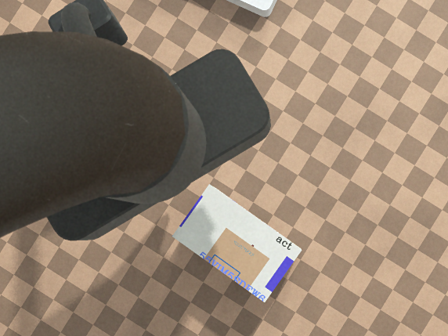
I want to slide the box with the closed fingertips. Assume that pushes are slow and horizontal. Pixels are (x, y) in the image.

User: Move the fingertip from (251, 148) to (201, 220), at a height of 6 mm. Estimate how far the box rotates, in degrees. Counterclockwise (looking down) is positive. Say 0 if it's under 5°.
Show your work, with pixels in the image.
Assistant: In the image, it goes mostly down.
The center of mass is at (239, 242).
The push's line passes left of the center of mass.
Pushing down, left of the center of mass, turns it counterclockwise.
Answer: 38
